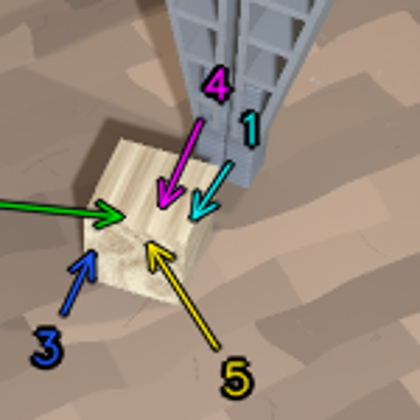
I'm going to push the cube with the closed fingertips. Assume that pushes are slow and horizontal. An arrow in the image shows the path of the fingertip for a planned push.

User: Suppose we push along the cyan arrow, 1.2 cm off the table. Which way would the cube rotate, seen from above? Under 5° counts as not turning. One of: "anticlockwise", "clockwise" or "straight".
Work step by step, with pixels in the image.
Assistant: The push goes from (229, 164) to (194, 217).
In the image, it goes mostly down.
The center of mass is at (150, 222). Projected to the push's height, it's at (150, 228).
The push's line passes right of the center of mass.
Pushing down, right of the center of mass, turns it clockwise.
Answer: clockwise
